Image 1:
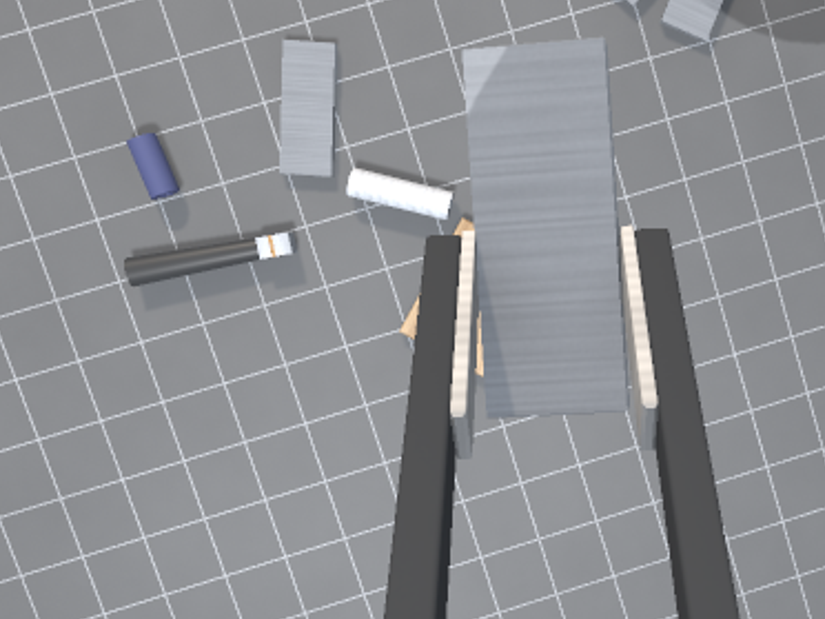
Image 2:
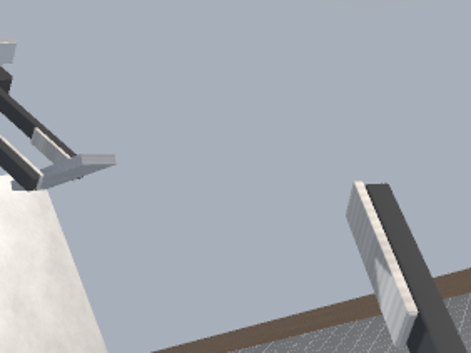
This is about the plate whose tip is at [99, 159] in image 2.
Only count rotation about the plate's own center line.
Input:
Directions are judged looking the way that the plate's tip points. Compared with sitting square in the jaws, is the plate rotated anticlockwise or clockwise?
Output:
Anticlockwise
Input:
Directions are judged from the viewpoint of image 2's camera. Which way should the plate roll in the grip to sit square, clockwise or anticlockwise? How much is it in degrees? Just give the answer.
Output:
Anticlockwise, 9°
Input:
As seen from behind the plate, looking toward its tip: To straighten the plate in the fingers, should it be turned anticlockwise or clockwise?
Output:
Clockwise
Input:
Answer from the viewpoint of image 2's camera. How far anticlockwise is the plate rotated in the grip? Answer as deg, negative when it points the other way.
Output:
-9
